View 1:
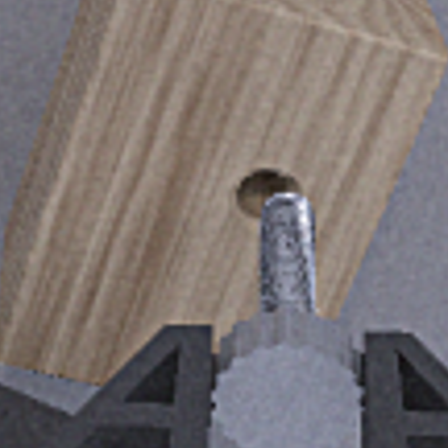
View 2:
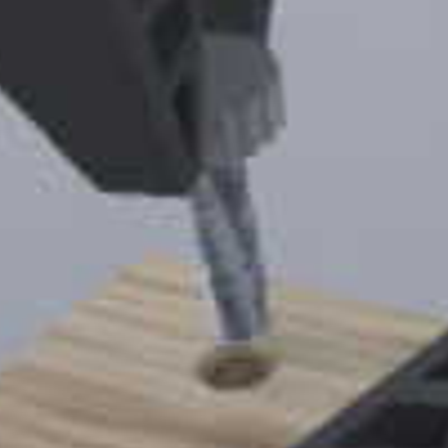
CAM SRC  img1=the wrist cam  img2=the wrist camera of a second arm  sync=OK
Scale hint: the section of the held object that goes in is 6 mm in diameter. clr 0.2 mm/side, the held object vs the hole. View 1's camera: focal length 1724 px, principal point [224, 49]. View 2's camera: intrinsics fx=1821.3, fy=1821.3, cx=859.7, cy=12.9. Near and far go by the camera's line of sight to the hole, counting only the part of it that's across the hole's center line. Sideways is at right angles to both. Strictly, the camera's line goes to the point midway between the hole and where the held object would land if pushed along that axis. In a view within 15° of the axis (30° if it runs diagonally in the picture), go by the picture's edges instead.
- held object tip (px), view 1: [287, 213]
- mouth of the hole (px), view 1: [265, 200]
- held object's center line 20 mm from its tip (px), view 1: [287, 329]
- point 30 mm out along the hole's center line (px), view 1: [292, 360]
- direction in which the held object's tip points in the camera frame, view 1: [0.03, -0.49, 0.87]
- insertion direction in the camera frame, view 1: [-0.06, -0.43, 0.90]
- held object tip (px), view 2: [242, 327]
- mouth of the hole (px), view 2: [239, 363]
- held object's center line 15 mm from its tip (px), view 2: [221, 212]
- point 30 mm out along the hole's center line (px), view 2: [183, 104]
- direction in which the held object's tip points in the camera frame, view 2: [-0.06, 0.83, 0.55]
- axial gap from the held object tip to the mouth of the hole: 2.8 mm
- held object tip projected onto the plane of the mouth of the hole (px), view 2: [247, 349]
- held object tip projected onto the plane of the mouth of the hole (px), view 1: [285, 200]

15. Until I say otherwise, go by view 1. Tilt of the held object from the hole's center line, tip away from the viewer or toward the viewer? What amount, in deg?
3° toward

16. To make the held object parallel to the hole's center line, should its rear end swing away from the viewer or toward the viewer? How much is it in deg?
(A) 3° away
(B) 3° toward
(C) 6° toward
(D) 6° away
B

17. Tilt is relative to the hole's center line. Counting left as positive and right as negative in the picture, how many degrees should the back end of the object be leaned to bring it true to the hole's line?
-6°

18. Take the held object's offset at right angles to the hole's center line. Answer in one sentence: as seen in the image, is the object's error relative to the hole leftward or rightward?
Its error is rightward.

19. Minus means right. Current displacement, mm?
-2.1 mm

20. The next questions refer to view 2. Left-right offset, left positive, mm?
-1.0 mm
